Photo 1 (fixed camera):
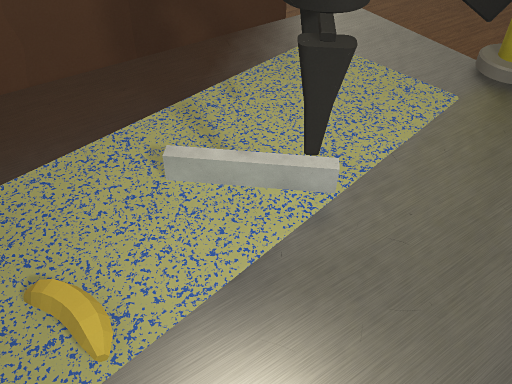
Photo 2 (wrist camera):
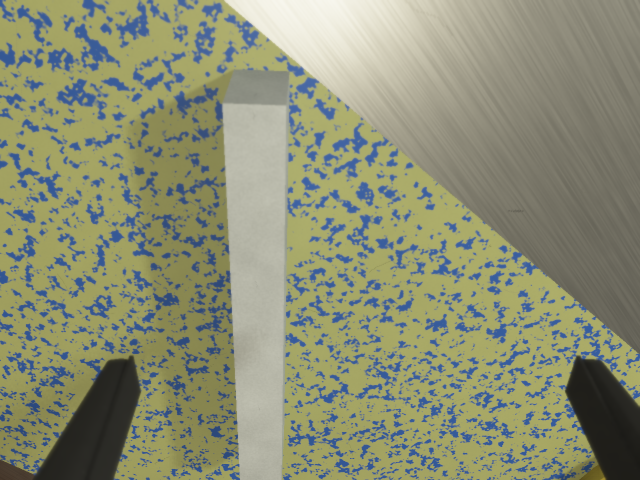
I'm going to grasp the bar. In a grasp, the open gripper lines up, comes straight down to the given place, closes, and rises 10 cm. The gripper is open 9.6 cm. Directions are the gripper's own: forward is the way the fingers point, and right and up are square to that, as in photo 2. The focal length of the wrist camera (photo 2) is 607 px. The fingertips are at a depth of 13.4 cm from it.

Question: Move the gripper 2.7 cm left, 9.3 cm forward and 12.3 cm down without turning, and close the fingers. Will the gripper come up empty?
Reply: No.

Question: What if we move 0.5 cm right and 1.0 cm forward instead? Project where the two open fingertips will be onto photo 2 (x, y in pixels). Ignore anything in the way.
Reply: (169, 343) and (576, 343)

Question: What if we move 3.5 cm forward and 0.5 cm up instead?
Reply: (166, 263) and (528, 264)

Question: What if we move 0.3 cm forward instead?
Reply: (140, 365) and (566, 365)
